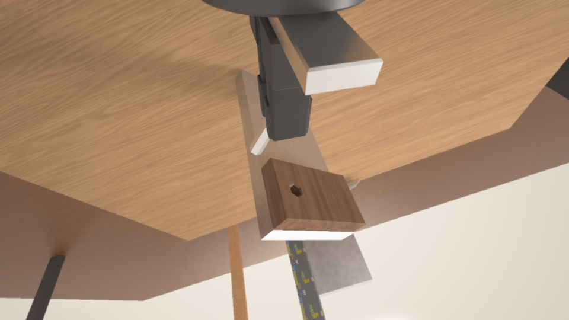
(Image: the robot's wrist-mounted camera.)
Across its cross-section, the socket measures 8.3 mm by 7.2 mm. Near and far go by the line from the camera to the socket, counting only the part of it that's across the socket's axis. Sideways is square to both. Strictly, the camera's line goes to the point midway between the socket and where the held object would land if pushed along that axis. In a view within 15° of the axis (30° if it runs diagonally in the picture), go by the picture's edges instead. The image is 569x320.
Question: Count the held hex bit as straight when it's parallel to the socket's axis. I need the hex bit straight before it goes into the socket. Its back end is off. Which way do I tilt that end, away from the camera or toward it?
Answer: Toward the camera.
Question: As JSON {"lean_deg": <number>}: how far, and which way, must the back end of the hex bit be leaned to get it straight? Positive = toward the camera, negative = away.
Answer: {"lean_deg": 7}
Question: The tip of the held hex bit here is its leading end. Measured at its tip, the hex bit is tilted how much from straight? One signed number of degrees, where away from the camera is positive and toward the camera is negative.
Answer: -7°
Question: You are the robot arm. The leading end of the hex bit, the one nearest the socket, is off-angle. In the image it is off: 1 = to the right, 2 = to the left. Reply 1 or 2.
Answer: 1
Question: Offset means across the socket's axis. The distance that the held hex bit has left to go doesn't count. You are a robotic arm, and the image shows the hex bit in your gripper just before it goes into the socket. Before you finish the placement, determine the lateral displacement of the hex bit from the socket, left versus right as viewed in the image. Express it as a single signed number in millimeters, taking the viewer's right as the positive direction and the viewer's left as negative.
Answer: -33.4 mm
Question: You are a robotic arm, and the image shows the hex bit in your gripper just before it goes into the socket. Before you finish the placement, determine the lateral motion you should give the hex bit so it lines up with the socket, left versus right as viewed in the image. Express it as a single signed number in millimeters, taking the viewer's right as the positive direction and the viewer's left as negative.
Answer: +33.4 mm
